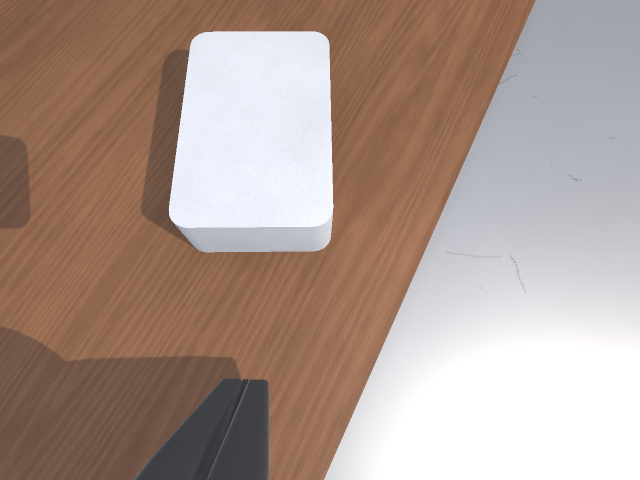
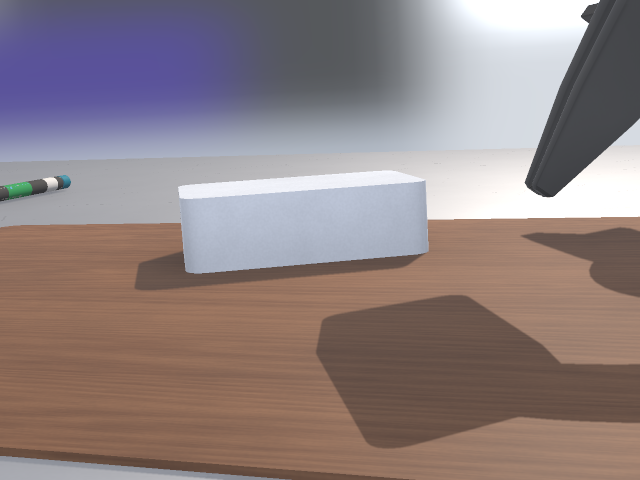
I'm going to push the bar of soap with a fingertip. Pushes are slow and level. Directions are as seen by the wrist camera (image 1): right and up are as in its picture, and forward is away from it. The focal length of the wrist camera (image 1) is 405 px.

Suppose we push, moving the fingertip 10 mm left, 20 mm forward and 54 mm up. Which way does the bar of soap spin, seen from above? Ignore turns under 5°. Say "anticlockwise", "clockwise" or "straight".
clockwise
